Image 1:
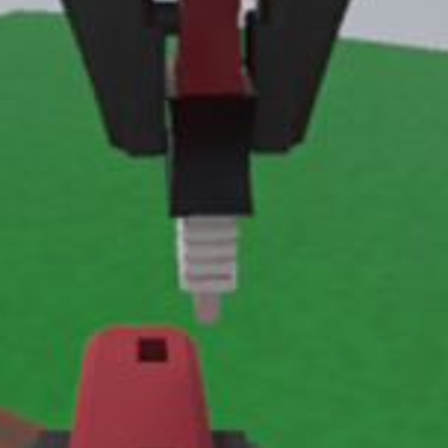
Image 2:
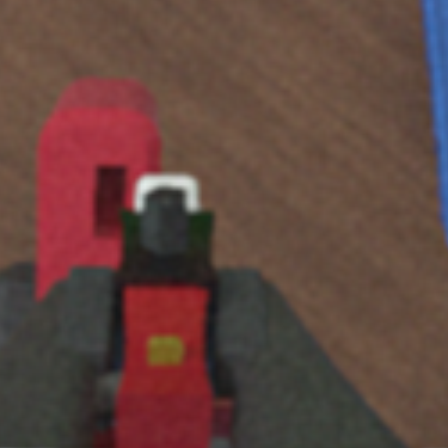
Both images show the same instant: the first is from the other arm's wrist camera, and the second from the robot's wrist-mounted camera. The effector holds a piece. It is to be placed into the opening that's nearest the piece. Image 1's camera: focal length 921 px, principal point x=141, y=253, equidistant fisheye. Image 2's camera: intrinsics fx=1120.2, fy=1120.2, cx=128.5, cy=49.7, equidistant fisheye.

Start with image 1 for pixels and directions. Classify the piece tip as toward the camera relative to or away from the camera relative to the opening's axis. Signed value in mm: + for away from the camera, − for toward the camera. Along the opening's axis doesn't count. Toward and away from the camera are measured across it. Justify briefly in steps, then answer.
Image 1: tip at x=205, y=308, opening at x=152, y=349
Image 2: tip at x=166, y=209, opening at x=110, y=202
Let g be the gap along the axis, d the offset away from image 1's camera, and s the offset to the right in image 1
s ≈ 8.1 mm
In image 1 it looks 6.2 mm out along the axis: 0.94 g + 0.35 d - 0.01 s = 6.2
In image 2 it looks 0.0 mm out along the axis: 0.22 g - 0.97 d - 0.06 s = 0.0
Solving: g = 6.3 mm, d = 0.9 mm
Final answer: +0.9
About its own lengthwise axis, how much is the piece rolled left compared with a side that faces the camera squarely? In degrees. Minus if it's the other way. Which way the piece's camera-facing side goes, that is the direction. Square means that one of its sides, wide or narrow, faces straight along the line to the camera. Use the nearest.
-4
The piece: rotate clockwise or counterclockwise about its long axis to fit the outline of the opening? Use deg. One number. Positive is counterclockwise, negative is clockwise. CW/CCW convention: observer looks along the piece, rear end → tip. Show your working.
Across its tip, its midline runs from x=196, y=309 to x=214, y=308
Matched to the opening, that would run from x=196, y=309 to x=214, y=308
So it's rolled about 0°
Final answer: 0
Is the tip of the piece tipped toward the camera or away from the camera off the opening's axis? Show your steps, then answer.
If it were straight, the piece would be seen about 72° from end-on
It's seen about 59° from end-on
Its rear end leans 72 - 59 = 13° toward the camera, so its tip points away from the camera
Final answer: away
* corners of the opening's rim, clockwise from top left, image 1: x=137, y=337, x=166, y=337, x=168, y=362, x=136, y=362
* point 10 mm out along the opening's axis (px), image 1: x=152, y=287
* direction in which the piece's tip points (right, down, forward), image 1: [0.02, 0.89, 0.46]
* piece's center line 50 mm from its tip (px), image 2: x=163, y=426
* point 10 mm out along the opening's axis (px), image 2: x=108, y=218
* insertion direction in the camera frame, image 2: [0.01, -0.09, 1.00]
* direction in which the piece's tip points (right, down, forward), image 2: [0.04, -0.31, 0.95]
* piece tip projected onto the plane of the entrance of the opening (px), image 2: x=165, y=199
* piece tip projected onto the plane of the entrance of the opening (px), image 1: x=204, y=348
